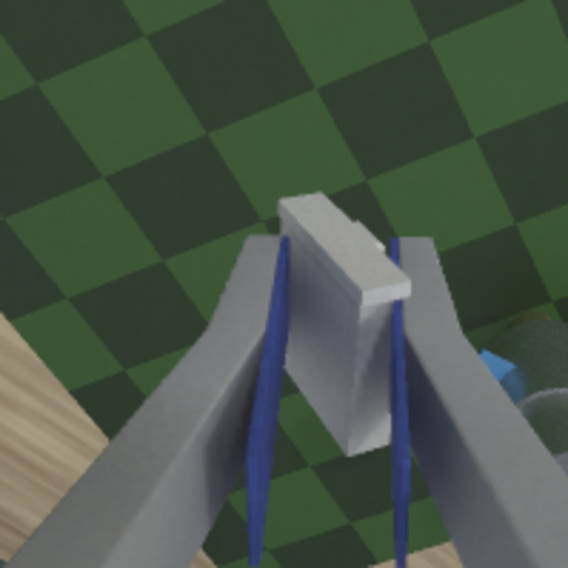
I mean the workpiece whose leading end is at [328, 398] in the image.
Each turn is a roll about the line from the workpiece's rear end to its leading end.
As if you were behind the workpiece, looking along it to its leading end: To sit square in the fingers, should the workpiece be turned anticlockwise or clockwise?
Clockwise
